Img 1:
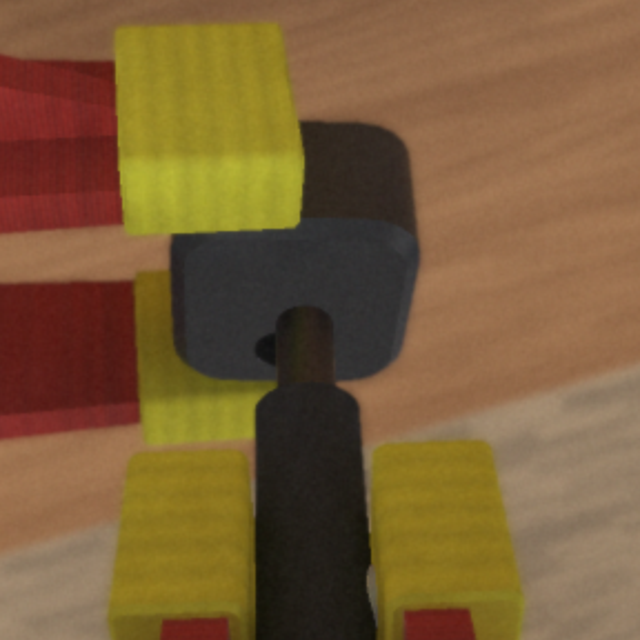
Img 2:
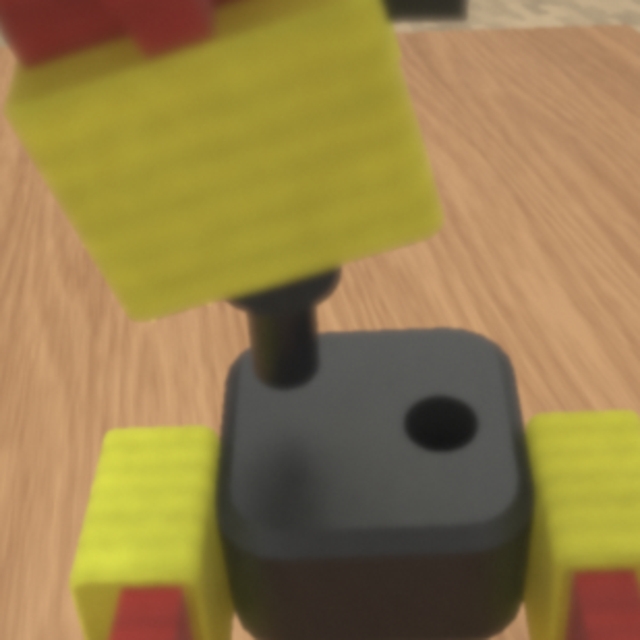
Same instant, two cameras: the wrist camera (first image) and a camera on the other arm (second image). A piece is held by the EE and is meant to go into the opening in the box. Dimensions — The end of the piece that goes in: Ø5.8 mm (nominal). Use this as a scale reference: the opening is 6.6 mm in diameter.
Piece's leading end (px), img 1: x=304, y=322
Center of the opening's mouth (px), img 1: x=283, y=350
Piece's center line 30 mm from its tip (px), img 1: x=314, y=603
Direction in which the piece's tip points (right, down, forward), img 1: [-0.03, -0.79, 0.61]
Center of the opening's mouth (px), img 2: x=440, y=423
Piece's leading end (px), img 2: x=286, y=367
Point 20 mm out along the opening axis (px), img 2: x=445, y=252
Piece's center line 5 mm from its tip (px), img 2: x=282, y=324
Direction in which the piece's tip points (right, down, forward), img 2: [0.02, 0.76, 0.65]
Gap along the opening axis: 7 mm
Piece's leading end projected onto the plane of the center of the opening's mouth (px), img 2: x=292, y=417
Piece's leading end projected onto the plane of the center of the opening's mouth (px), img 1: x=302, y=273
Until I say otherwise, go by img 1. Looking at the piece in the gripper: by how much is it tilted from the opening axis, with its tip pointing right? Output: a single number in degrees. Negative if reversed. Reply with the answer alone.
0
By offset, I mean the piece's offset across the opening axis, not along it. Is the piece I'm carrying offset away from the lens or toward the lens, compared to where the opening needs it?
It's offset toward the lens.
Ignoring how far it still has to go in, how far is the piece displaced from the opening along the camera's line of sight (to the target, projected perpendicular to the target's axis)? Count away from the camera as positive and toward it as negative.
-13 mm
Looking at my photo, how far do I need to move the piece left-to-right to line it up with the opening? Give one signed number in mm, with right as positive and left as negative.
-2 mm
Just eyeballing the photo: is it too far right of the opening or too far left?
It's too far right.
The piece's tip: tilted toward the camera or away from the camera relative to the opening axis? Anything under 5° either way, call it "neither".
neither
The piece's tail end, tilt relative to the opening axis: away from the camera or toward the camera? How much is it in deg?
Away, 1°
